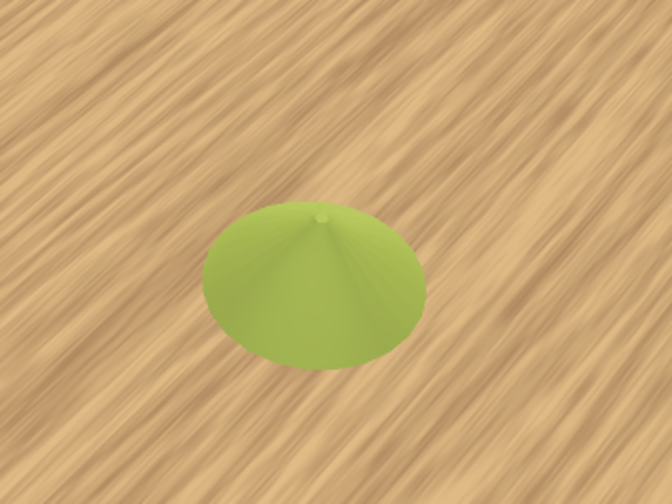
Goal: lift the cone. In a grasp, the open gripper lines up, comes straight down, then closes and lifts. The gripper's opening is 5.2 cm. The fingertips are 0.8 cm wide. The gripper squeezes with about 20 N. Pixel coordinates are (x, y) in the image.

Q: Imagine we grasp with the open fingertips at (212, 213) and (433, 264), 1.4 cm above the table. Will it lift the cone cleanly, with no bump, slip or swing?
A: No
